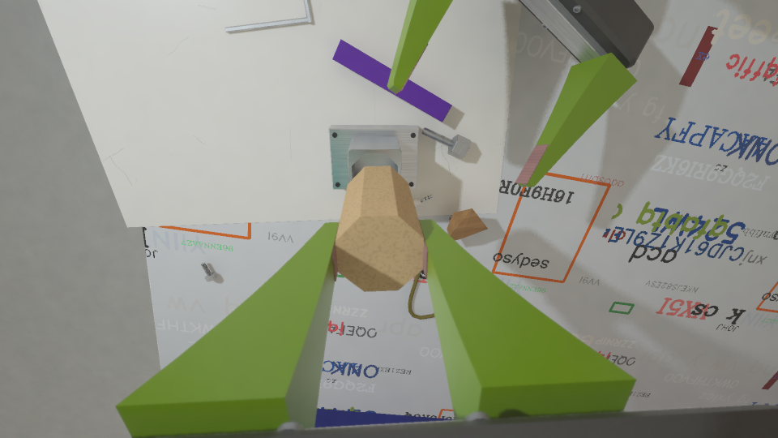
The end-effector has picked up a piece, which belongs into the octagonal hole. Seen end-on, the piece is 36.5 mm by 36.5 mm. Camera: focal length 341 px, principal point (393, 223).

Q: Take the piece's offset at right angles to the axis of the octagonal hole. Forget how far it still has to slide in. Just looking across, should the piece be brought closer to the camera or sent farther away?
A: farther away
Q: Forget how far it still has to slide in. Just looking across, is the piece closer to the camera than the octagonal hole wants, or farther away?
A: closer
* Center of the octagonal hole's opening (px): (375, 175)
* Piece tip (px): (378, 195)
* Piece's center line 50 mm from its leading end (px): (379, 232)
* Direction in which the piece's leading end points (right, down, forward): [-0.05, -0.43, 0.90]
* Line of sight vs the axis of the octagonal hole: 17.4°
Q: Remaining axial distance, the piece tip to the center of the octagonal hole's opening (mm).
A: Hard to tell from this far: roughly 67 to 97 mm. A closer look would settle it.
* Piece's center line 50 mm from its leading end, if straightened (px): (379, 232)
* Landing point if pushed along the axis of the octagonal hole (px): (377, 162)
